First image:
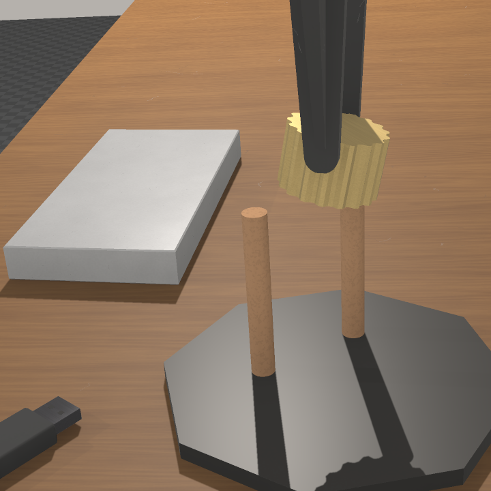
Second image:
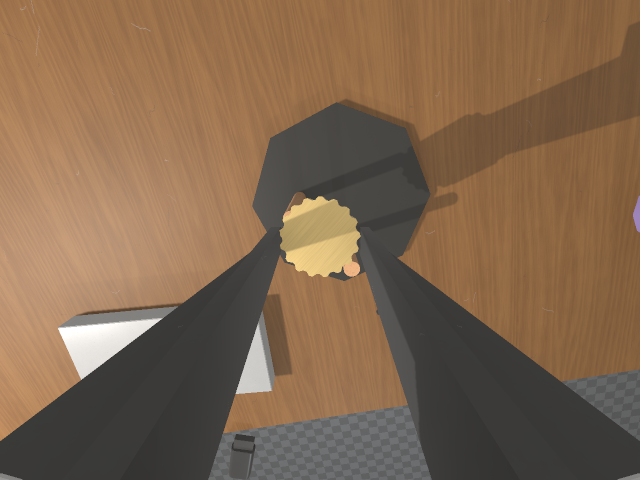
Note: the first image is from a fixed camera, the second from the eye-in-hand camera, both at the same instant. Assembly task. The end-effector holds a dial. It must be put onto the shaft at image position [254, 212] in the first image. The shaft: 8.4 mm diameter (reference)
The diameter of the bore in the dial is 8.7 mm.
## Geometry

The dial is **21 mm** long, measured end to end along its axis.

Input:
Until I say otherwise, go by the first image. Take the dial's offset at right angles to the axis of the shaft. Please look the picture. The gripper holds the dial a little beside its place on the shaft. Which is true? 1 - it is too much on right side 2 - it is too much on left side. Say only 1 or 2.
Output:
1

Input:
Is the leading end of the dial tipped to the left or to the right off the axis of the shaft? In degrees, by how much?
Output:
11.0 degrees left

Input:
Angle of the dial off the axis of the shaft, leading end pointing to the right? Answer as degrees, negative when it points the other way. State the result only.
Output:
-11.0

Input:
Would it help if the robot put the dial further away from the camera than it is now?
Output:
No
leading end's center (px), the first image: (327, 187)
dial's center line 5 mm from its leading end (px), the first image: (329, 173)
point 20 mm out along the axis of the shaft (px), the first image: (250, 154)
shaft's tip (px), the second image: (351, 269)
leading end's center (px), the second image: (321, 232)
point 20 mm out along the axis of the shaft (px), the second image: (356, 287)
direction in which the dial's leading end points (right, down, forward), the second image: [0.05, -0.13, 0.99]
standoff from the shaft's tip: 3.3 mm
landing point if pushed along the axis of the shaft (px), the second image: (321, 230)
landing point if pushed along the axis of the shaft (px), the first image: (327, 197)

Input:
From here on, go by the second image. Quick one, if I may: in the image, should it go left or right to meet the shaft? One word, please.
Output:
right
